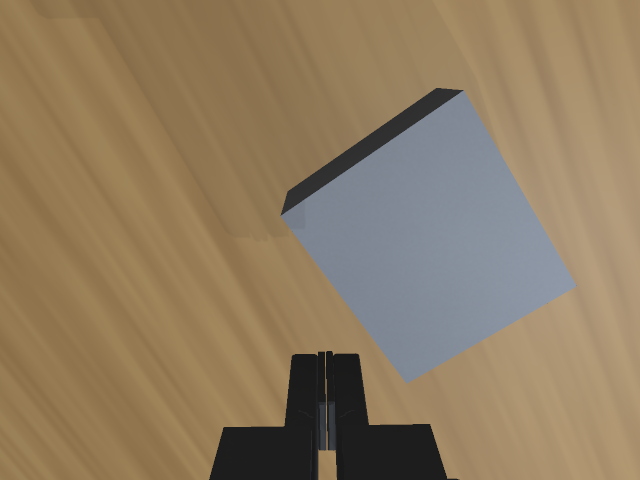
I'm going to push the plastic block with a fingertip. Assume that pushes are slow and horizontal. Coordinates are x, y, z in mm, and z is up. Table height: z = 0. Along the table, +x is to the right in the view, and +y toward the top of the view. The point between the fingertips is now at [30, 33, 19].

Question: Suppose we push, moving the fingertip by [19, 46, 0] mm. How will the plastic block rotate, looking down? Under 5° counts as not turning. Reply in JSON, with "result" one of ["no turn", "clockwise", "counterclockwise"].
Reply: {"result": "clockwise"}

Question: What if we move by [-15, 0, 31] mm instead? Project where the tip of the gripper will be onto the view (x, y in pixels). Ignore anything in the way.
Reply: [253, 463]

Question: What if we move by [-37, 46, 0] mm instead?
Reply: [162, 197]

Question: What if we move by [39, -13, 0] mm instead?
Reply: [471, 414]

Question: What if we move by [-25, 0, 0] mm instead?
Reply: [227, 372]
